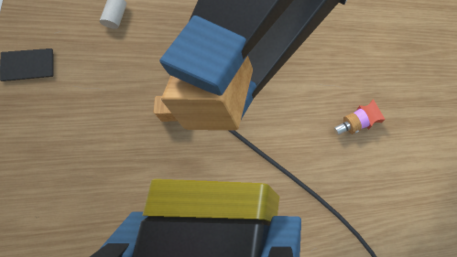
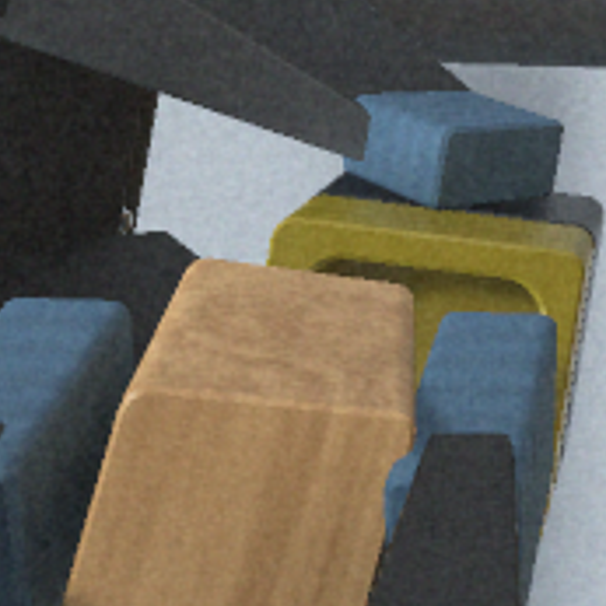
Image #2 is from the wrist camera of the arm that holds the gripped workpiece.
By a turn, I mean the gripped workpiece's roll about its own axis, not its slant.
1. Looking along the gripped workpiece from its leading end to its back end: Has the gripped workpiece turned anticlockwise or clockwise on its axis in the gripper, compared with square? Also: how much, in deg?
anticlockwise, 10.8 deg
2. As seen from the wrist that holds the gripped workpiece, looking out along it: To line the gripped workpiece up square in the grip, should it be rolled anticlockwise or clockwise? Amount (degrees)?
anticlockwise, 10.8 deg
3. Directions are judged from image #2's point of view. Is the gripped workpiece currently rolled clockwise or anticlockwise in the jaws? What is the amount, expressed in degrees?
clockwise, 10.8 deg
